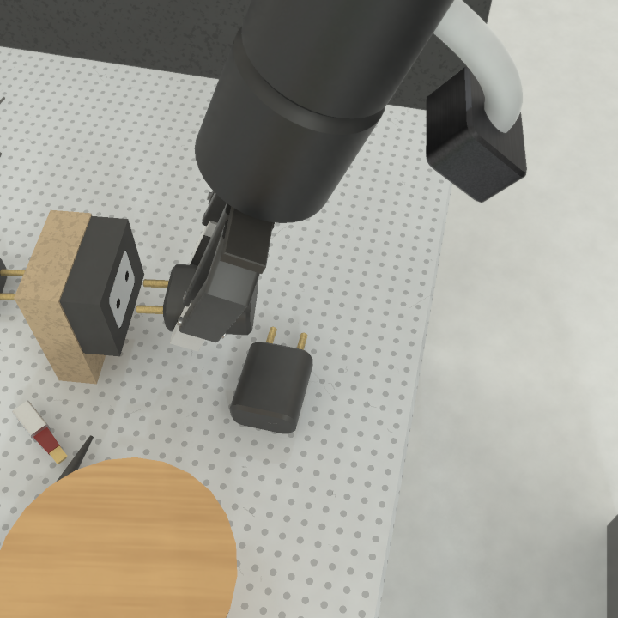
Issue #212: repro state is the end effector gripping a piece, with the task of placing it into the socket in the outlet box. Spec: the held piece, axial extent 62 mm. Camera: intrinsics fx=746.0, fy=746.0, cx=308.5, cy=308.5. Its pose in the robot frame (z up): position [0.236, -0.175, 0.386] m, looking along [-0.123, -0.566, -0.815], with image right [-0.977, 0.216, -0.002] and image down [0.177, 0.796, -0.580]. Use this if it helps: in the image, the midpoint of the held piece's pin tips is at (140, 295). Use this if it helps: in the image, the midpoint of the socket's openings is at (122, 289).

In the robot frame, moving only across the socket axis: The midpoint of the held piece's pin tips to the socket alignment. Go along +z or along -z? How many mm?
0 mm
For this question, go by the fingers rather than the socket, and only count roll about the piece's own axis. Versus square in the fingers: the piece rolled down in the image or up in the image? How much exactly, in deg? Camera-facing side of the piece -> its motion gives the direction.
Up, 5 degrees
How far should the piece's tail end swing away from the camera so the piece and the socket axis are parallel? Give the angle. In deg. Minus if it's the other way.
-2
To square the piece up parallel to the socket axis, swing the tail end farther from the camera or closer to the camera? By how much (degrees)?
Closer, 2 degrees
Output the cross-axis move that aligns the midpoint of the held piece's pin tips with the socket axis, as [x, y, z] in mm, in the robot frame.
[-0.9, -2.8, 0.2]
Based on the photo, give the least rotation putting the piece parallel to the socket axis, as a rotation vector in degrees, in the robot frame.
[0, 0, -3]
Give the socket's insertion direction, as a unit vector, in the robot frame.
[0.95, -0.32, 0.00]
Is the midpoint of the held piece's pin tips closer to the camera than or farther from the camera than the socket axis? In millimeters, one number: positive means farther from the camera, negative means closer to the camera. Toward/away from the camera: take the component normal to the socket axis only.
-2
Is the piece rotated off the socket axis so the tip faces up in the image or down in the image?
Down
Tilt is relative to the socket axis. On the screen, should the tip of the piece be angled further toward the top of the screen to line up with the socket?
Yes
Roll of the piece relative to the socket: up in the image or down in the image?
Up
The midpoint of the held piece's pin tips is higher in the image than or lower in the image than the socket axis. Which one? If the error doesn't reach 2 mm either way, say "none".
Lower
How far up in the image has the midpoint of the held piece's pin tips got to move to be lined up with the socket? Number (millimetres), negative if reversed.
+3
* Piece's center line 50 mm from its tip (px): (231, 300)
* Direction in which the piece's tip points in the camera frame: [-1.00, -0.05, 0.03]
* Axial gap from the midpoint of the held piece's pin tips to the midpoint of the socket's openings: 11 mm
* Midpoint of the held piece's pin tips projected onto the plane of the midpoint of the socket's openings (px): (121, 294)
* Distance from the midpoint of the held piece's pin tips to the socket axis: 3 mm
